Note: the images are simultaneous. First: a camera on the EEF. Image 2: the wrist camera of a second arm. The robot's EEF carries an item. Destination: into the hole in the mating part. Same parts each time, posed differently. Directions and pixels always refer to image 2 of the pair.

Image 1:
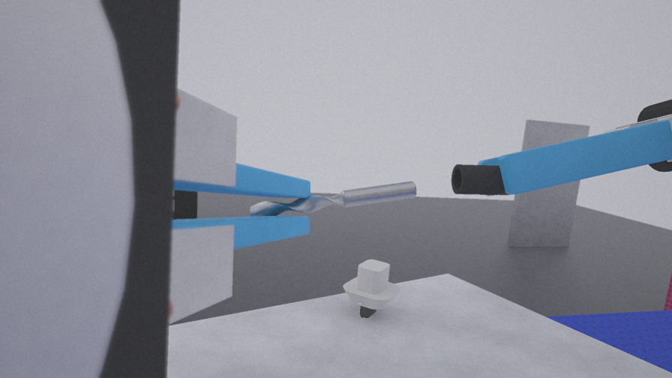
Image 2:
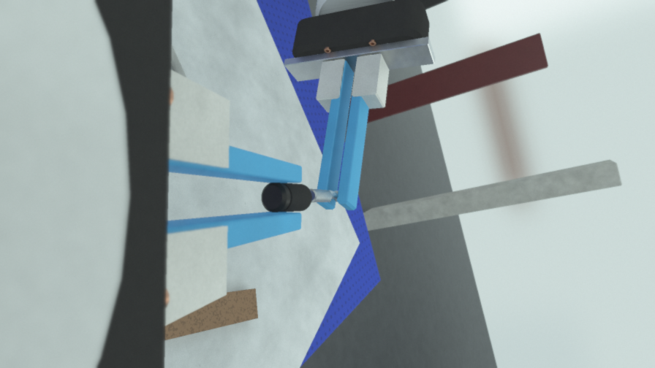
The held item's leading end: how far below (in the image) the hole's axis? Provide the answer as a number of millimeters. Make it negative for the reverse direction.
-1.1
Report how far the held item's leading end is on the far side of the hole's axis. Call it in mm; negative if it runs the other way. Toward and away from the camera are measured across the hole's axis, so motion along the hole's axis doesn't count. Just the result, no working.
+4.8
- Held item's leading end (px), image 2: (309, 195)
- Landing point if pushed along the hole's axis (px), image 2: (291, 195)

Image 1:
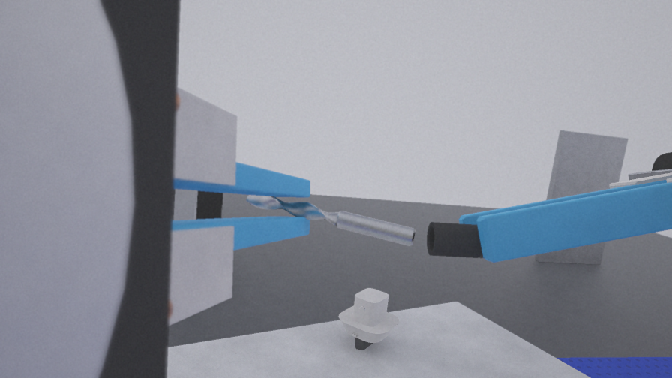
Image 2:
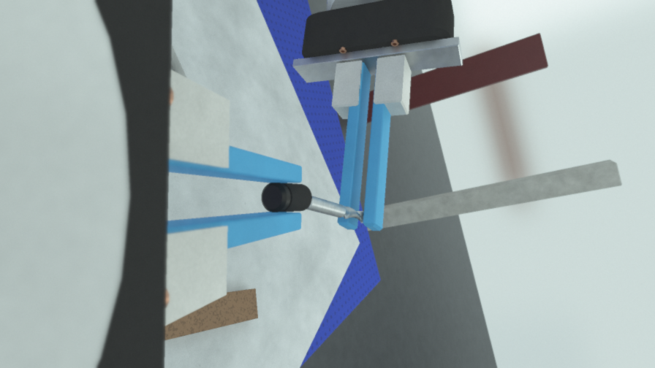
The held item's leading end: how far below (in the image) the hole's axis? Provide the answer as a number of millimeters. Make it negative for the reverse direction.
+2.0
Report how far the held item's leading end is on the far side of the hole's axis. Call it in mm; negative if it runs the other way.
+0.1
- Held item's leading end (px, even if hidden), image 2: (306, 201)
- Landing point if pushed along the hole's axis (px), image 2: (299, 201)
